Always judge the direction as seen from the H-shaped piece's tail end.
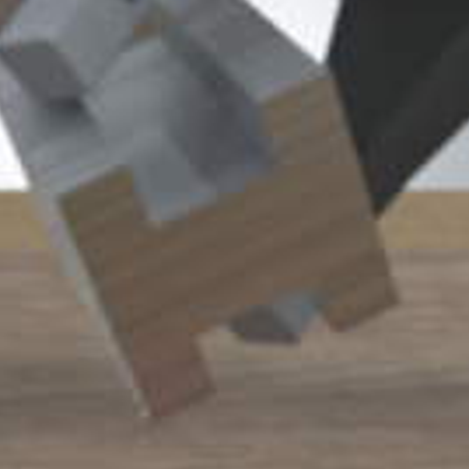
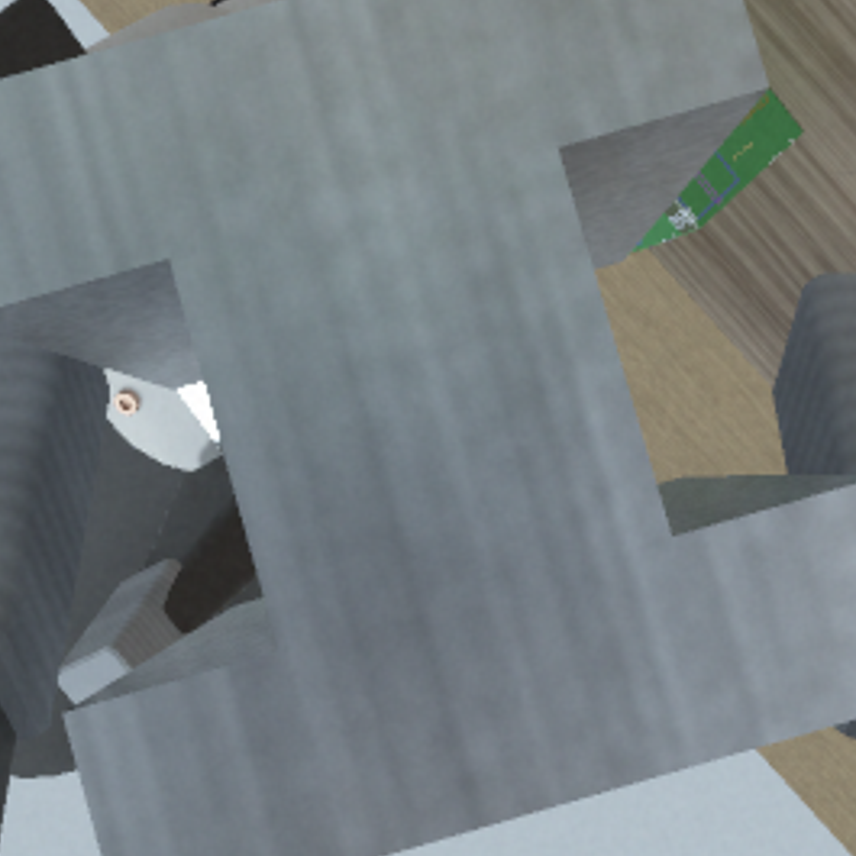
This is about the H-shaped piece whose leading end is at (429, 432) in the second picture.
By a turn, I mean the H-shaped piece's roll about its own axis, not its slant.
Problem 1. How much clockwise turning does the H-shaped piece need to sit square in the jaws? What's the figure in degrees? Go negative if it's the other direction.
+16
